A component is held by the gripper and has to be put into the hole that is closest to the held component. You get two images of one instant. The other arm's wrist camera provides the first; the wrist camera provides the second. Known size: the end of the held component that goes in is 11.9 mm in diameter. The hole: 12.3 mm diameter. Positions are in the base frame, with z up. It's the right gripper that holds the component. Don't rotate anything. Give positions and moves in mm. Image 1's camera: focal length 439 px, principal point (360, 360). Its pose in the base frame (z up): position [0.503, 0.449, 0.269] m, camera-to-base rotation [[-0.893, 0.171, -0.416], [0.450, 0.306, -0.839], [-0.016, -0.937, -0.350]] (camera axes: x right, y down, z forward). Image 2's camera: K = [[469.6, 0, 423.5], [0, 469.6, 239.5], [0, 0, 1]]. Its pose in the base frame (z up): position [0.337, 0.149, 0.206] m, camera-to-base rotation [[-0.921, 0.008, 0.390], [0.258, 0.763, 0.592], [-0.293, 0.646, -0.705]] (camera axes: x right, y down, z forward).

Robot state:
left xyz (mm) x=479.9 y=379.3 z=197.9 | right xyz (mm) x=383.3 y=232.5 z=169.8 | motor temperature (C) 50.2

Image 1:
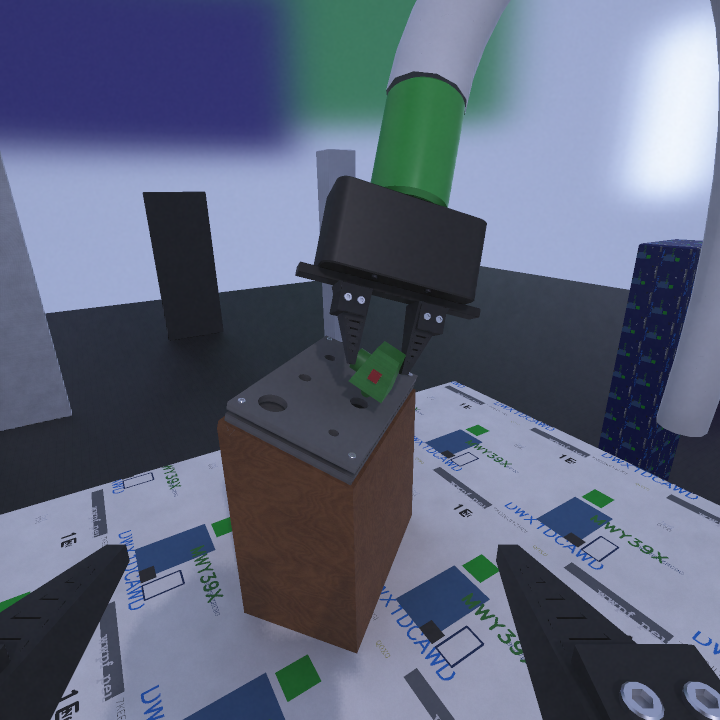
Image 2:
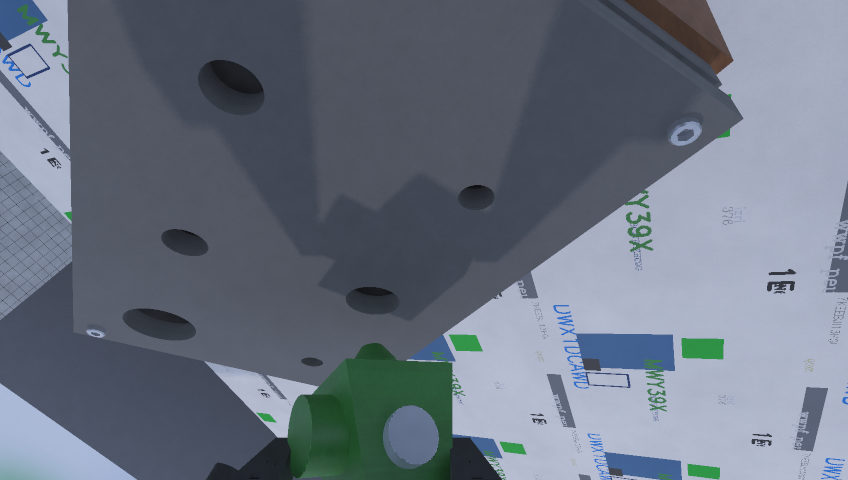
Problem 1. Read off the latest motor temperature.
50.2 C
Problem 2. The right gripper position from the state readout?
x=383.3 y=232.5 z=169.8
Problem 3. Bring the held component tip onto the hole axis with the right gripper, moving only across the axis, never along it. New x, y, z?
x=382.2 y=228.5 z=170.5
